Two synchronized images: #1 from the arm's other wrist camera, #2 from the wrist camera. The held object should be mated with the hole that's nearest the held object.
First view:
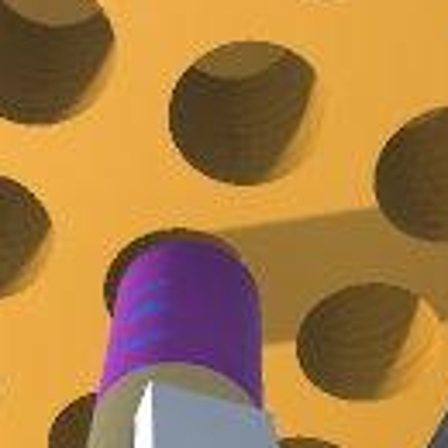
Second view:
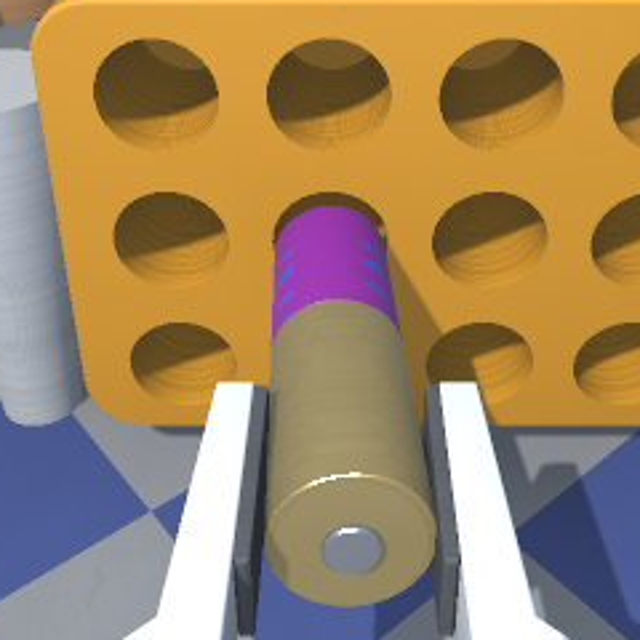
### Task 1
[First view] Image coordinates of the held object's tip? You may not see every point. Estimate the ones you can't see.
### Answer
[188, 303]
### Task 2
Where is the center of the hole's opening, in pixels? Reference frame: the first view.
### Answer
[178, 292]
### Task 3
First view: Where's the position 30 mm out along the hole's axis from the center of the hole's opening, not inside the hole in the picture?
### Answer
[181, 426]
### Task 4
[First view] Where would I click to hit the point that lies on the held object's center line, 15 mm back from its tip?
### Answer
[183, 359]
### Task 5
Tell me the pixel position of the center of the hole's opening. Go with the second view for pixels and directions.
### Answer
[330, 241]
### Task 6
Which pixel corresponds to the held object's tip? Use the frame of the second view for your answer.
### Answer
[329, 254]
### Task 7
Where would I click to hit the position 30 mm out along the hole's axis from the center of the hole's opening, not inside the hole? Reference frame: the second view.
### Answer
[327, 345]
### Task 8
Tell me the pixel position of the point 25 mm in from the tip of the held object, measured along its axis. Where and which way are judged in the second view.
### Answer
[335, 330]
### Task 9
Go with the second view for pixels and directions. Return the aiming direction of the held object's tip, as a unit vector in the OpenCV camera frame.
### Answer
[-0.05, -0.38, 0.92]
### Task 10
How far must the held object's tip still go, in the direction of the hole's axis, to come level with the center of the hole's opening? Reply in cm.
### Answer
0.22 cm
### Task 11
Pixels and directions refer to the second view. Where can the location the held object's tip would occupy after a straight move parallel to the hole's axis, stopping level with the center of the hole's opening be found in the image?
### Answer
[330, 248]
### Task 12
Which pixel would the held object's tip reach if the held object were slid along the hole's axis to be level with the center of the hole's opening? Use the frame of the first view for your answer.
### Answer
[188, 295]
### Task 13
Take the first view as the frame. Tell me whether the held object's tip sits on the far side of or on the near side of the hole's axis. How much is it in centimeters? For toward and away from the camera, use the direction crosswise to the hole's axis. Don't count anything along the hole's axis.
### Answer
far side, 0.06 cm
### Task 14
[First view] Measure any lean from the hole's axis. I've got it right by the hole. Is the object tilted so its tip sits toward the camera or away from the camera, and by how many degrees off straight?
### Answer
Tip away from the camera, 5°
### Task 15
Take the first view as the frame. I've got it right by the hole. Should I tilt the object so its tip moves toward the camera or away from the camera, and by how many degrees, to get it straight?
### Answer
Tip toward the camera, 5°
